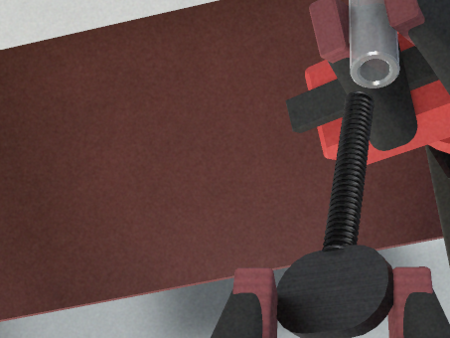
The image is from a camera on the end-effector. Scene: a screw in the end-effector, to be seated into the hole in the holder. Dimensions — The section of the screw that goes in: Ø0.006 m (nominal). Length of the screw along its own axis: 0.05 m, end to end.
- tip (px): (359, 100)
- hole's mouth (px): (374, 72)
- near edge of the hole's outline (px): (374, 60)
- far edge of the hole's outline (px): (375, 83)
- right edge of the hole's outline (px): (390, 71)
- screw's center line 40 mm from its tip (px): (334, 282)
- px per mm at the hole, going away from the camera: 3.6
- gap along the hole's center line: 8 mm
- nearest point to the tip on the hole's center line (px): (376, 102)
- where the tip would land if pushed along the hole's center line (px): (358, 69)
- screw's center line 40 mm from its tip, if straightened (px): (364, 287)

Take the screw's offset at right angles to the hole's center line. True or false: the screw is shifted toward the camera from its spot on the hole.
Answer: True

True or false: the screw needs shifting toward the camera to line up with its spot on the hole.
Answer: False

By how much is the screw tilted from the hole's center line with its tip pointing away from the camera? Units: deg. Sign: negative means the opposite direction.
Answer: 3

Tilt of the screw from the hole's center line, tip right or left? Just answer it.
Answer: right

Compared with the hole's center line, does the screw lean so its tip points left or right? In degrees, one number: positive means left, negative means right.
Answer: -7
